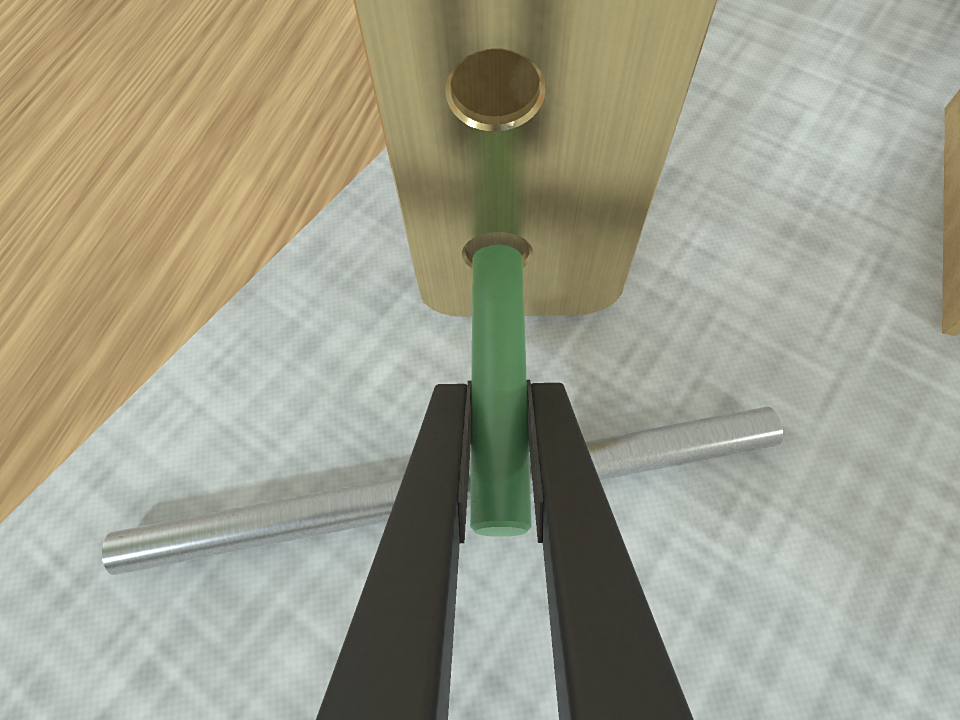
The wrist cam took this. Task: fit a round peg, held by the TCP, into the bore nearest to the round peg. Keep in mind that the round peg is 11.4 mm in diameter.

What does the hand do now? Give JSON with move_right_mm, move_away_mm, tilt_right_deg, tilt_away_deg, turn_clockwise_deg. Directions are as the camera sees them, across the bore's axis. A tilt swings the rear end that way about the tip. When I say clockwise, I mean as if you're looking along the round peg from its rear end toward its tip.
{"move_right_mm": 0.0, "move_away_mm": 0.0, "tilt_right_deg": 0, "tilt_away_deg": 0, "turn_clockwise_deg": 0}
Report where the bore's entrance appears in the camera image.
[497, 254]
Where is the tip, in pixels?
[497, 256]
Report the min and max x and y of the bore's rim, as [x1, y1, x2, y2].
[465, 234, 529, 272]
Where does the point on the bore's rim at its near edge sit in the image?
[497, 234]
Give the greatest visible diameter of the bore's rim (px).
64 px
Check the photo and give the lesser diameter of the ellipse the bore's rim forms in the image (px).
38 px
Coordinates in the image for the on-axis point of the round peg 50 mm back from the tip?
[500, 471]
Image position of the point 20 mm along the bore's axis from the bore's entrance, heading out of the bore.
[498, 331]
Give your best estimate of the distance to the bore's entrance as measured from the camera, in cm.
14.2 cm
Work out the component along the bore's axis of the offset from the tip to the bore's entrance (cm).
0.07 cm
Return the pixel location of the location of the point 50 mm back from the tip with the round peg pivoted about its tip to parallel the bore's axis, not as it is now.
[500, 471]
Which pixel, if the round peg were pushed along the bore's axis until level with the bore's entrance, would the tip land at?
[497, 254]
